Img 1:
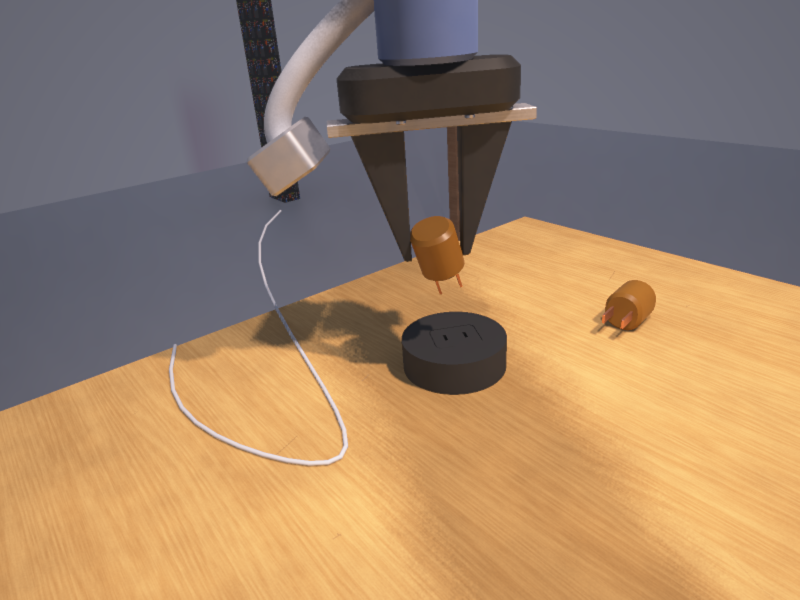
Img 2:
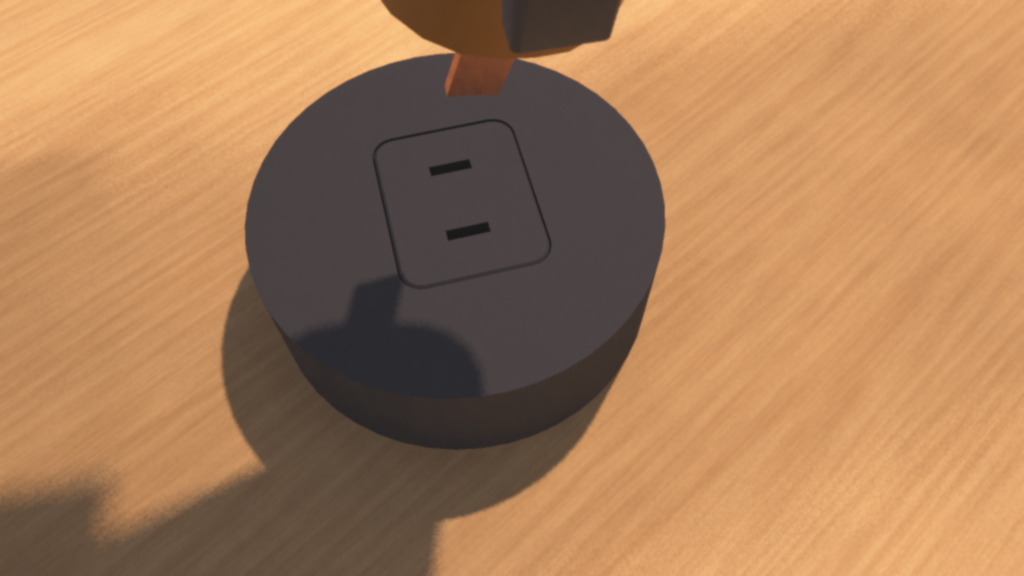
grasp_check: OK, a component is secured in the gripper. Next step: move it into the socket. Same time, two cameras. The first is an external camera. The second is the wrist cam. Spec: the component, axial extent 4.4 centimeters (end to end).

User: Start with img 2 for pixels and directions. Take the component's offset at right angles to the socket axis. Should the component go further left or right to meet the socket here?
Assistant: left

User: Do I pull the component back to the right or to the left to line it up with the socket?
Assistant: left

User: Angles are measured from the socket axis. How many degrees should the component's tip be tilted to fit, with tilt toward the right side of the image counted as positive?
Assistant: 13°

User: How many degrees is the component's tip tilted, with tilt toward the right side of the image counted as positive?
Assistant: -13°

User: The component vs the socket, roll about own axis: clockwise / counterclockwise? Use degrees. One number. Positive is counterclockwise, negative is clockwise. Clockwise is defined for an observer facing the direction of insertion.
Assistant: -3

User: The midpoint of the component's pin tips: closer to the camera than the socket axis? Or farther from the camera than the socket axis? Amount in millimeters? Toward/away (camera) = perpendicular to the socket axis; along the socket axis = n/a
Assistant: Closer, 2 mm

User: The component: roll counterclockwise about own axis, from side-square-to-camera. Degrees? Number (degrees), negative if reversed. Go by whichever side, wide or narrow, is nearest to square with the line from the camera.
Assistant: 25

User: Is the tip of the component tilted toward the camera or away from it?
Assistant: away
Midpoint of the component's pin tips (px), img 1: (450, 288)
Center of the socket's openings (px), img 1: (455, 336)
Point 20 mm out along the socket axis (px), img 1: (454, 307)
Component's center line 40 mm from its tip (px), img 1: (432, 234)
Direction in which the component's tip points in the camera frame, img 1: [0.30, 0.74, 0.60]
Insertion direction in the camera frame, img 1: [0.07, 0.90, 0.43]
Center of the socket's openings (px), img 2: (459, 198)
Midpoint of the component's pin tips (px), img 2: (463, 44)
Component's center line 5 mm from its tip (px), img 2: (471, 20)
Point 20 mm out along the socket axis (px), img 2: (450, 111)
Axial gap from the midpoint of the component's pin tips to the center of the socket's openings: 34 mm
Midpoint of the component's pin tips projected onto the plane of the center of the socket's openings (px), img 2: (475, 210)
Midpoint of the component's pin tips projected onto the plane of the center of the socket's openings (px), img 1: (451, 338)

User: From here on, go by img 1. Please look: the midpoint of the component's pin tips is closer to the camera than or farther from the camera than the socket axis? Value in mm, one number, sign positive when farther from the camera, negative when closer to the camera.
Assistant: -3

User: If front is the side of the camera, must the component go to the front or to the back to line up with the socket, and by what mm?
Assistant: To the back, 3 mm.
